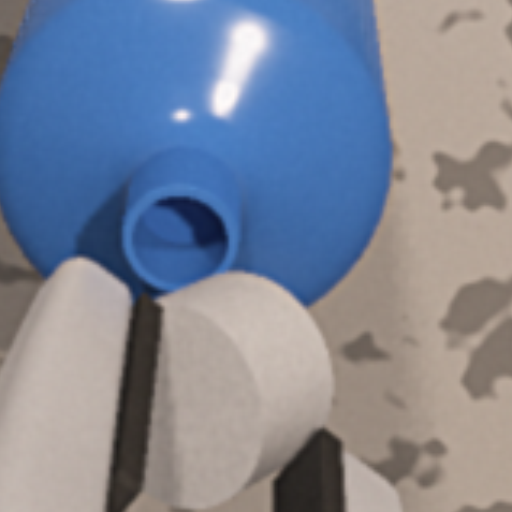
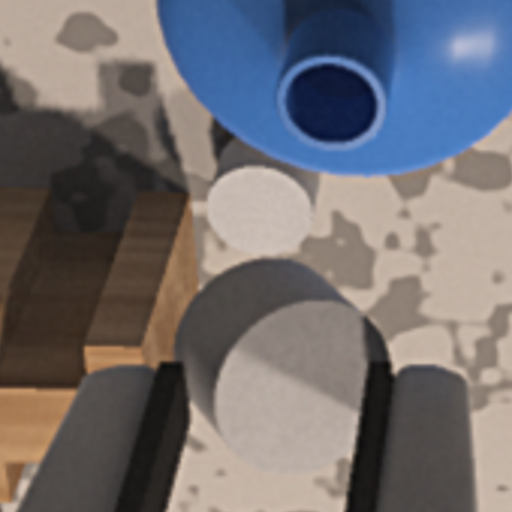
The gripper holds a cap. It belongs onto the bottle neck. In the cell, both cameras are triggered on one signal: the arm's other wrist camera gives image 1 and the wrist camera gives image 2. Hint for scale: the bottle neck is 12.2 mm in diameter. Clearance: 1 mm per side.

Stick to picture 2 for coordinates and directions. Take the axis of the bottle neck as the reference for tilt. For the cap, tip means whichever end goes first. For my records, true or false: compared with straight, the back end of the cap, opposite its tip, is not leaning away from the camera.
True
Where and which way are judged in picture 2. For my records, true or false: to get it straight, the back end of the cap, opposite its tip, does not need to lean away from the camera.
False
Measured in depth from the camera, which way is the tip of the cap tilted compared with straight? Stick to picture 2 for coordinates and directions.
Away from the camera
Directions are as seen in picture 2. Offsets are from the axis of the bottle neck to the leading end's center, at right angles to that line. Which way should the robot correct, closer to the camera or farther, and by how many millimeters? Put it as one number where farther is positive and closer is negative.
-8 mm
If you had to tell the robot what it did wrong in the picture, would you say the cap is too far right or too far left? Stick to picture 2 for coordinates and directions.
I'd say it's too far left.
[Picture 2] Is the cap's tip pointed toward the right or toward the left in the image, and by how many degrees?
Toward the left, 25°
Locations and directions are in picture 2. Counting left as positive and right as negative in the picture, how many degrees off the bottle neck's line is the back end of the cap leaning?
-25°
